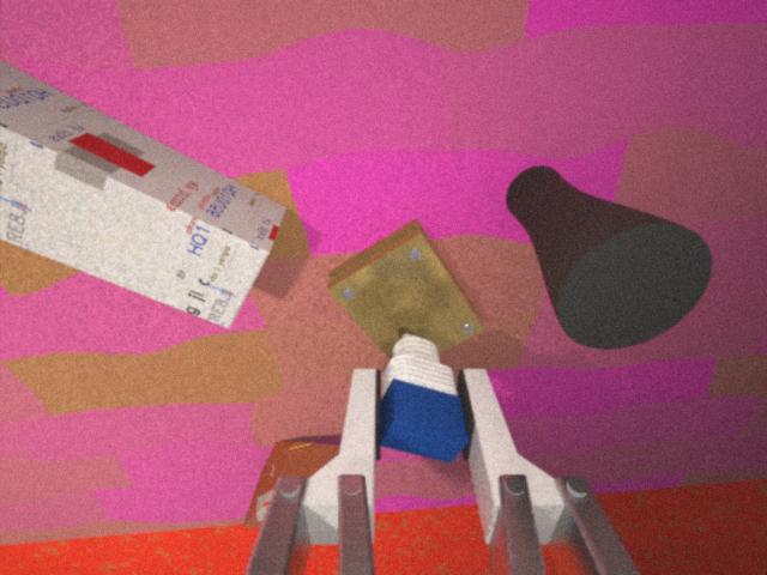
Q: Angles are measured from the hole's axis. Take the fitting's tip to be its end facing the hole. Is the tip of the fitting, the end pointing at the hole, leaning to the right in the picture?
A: Yes
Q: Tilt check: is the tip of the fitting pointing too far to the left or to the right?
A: right
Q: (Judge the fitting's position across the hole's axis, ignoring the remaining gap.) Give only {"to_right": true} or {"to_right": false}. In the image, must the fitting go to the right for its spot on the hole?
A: {"to_right": false}
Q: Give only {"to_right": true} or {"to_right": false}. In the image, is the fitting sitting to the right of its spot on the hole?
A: {"to_right": true}
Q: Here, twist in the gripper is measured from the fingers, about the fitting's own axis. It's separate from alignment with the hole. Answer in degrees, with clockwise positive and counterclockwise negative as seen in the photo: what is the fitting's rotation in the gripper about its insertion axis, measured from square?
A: +20.9°
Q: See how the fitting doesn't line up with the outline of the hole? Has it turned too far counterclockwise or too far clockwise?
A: counterclockwise
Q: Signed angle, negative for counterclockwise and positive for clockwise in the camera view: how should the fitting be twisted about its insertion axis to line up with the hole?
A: 36.0°
